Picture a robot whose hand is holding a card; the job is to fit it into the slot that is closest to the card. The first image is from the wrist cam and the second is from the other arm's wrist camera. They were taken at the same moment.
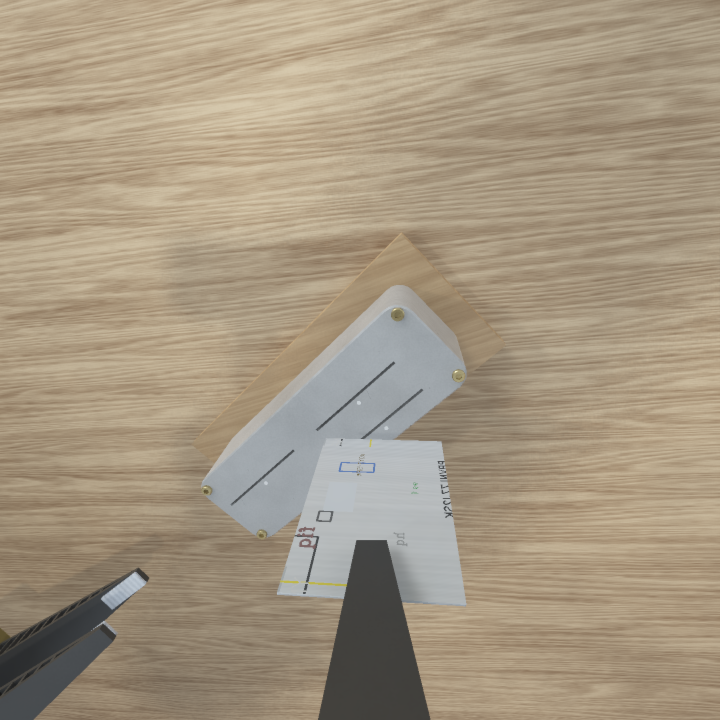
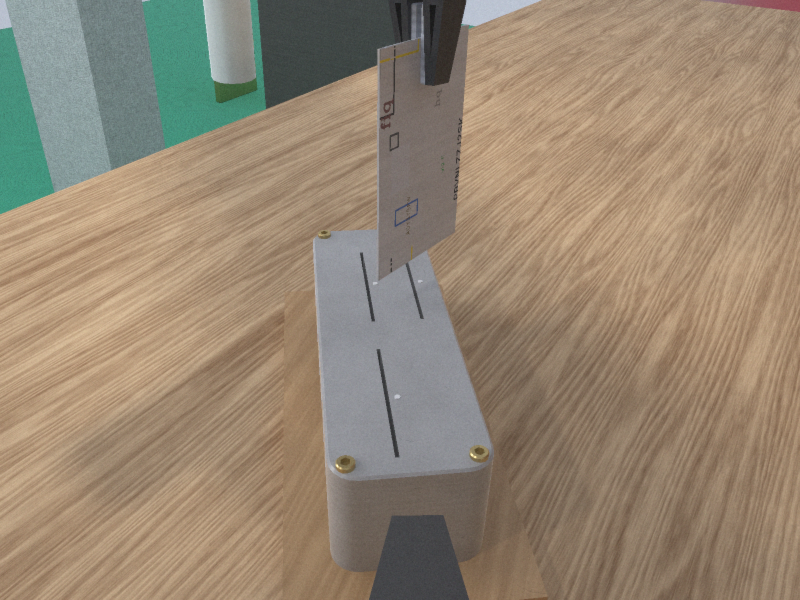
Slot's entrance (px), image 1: [381, 423]
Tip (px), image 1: [382, 440]
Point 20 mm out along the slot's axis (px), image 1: [378, 445]
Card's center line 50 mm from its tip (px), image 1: [376, 513]
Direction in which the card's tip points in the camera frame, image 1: [0.09, -0.36, 0.93]
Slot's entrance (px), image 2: [412, 282]
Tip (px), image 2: [418, 255]
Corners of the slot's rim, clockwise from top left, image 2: [402, 251], [405, 251], [423, 317], [420, 317]
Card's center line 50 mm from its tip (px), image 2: [422, 136]
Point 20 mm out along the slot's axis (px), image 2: [413, 239]
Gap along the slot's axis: 1.29 cm
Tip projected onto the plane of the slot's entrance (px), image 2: [417, 282]
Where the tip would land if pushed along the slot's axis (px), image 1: [384, 426]

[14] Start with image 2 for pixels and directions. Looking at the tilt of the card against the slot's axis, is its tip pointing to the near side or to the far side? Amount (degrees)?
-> Near side, 1°

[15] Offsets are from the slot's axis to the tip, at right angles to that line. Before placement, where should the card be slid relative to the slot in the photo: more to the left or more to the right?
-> It should be slid more to the left.

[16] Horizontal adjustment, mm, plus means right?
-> -2.1 mm

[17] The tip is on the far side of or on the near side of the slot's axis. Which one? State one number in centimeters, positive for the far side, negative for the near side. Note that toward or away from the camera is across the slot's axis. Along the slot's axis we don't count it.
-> 0.02

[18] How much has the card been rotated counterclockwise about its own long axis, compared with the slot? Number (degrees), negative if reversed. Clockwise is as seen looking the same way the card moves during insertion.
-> -44

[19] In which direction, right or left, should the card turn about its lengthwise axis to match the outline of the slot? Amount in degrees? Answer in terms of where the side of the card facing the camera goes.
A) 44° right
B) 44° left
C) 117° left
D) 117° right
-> A
